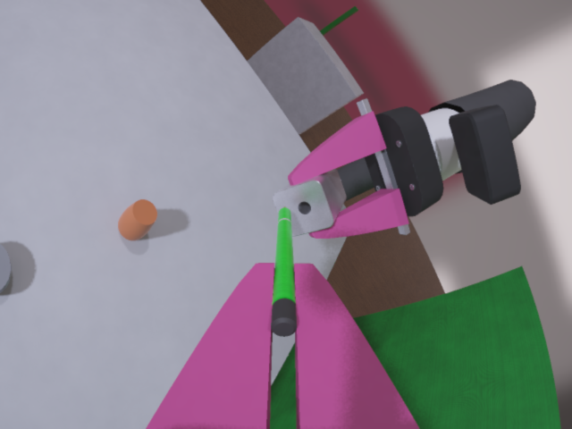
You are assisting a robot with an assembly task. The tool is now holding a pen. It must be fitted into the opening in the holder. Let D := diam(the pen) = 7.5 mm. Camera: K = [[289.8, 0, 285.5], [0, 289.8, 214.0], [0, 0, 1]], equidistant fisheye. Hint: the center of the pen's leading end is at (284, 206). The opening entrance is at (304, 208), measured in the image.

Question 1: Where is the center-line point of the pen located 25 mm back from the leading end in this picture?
(284, 220)

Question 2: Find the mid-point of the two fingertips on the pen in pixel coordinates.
(284, 269)

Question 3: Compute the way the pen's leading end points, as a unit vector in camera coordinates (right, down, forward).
[0.00, -0.33, 0.94]

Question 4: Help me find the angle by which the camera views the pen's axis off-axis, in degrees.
18

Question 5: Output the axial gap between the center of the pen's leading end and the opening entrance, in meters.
0.0058

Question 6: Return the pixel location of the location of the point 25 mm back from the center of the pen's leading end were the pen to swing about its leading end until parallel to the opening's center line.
(269, 219)

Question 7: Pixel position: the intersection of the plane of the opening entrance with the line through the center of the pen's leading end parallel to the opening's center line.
(287, 204)

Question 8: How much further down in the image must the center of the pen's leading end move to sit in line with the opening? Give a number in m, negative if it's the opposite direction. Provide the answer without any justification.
0.0014

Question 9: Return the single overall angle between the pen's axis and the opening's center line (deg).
19
